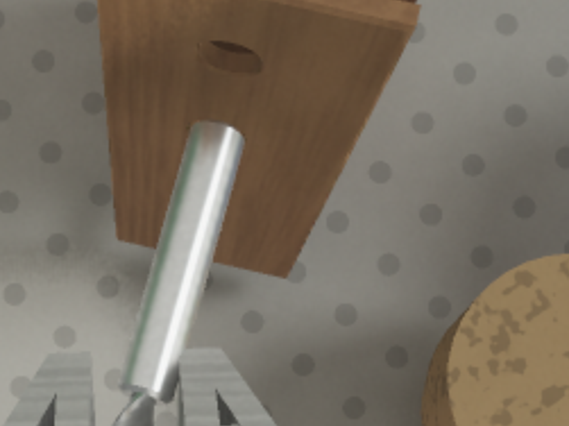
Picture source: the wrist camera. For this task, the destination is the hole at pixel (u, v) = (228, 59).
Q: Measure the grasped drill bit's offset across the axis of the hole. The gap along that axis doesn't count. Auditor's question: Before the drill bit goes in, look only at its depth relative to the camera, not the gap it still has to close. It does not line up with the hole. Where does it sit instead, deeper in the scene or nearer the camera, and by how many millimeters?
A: Deeper in the scene, 6.0 mm

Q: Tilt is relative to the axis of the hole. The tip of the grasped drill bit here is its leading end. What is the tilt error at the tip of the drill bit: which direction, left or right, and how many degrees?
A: Right, 3°

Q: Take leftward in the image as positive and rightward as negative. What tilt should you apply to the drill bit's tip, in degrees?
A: 3°

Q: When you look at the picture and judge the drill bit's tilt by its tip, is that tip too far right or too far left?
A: The tip is too far right.

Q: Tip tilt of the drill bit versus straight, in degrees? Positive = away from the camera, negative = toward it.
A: +2°

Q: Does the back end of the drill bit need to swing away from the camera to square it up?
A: Yes

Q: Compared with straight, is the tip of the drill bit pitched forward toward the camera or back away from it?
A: The tip is pitched back away from the camera.
